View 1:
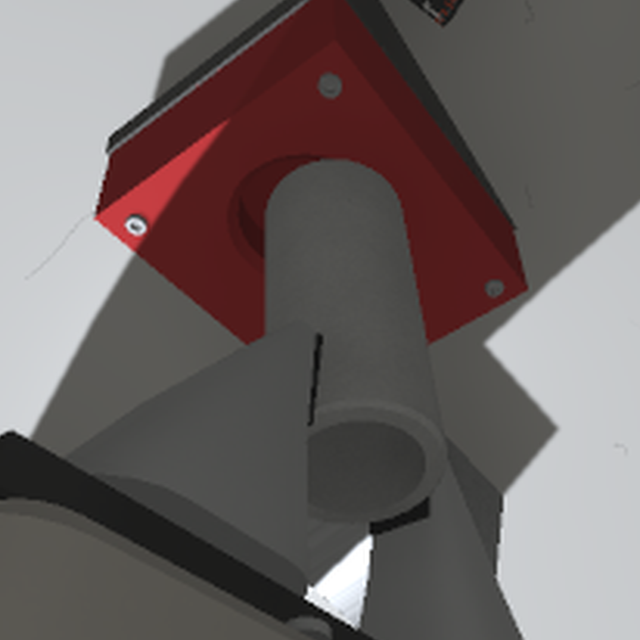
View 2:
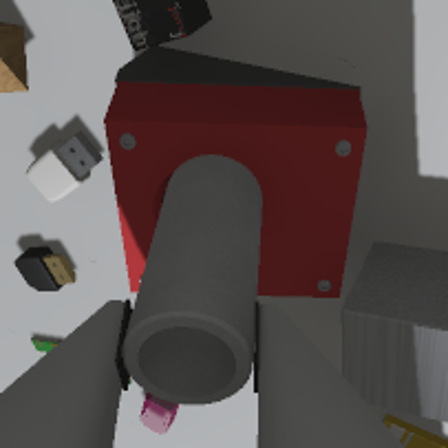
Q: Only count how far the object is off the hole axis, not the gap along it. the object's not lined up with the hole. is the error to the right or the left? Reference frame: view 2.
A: to the right
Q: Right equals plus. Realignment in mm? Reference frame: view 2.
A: -2 mm
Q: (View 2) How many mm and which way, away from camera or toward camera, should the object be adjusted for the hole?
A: 5 mm away from the camera.
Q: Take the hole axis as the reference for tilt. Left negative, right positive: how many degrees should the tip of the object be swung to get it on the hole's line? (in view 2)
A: -2°
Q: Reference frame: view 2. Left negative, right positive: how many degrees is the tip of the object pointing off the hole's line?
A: 2°
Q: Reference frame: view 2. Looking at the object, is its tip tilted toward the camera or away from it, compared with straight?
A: away
